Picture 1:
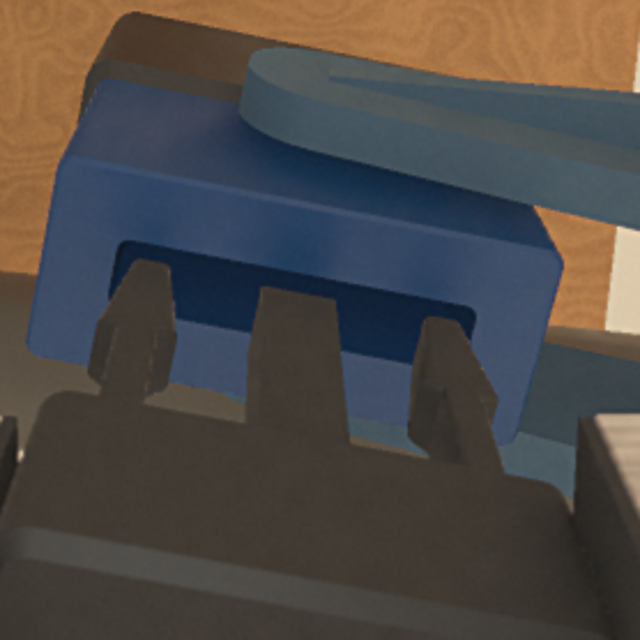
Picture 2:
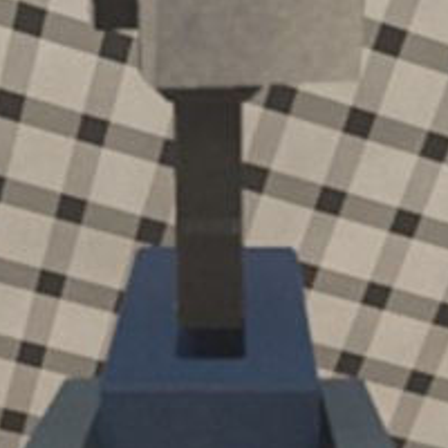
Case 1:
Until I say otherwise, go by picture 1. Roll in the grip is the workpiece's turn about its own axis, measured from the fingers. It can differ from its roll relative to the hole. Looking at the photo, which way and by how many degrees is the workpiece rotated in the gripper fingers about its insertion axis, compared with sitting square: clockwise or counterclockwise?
clockwise, 12°
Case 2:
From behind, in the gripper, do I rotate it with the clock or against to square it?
against
